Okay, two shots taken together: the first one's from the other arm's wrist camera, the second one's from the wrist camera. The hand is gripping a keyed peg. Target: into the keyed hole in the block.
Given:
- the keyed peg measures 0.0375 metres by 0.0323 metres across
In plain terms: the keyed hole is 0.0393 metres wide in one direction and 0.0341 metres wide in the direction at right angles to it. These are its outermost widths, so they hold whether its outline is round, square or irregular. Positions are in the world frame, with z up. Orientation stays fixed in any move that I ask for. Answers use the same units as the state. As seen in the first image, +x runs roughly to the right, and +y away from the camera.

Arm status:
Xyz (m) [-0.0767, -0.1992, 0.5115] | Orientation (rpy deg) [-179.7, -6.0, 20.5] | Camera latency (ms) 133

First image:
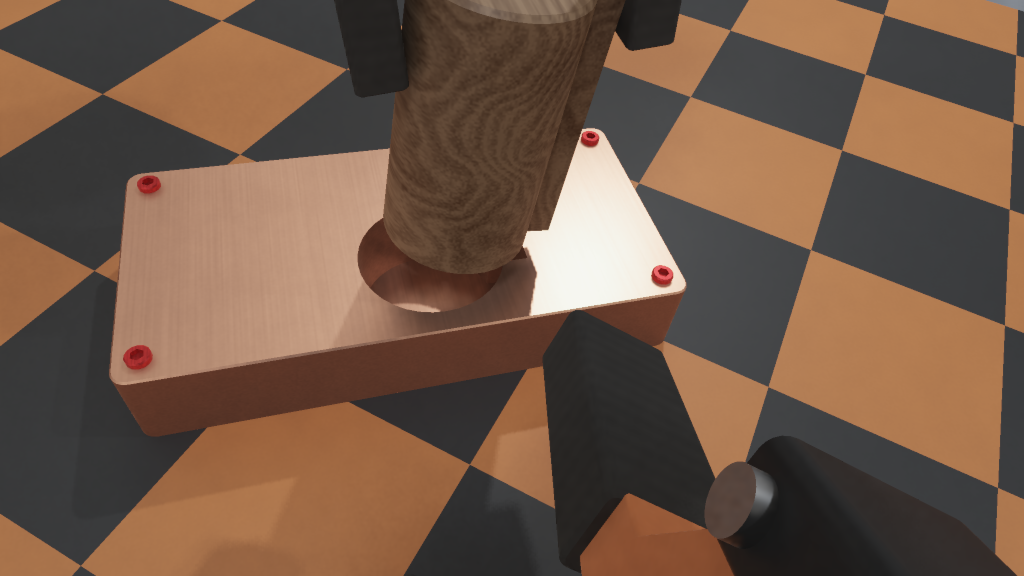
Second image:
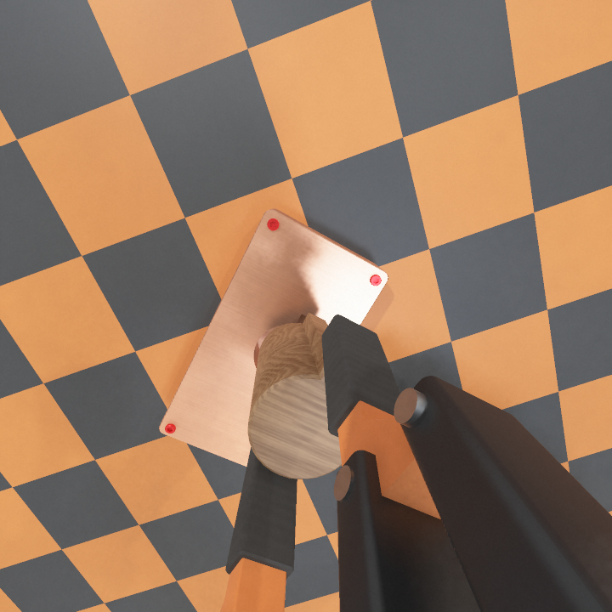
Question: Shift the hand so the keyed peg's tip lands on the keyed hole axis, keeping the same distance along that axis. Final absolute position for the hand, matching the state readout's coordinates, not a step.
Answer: [-0.0818, -0.2010, 0.5115]
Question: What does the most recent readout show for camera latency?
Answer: 133 ms
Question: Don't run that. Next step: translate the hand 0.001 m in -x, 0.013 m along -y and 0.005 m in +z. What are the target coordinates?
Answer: [-0.0777, -0.2122, 0.5165]
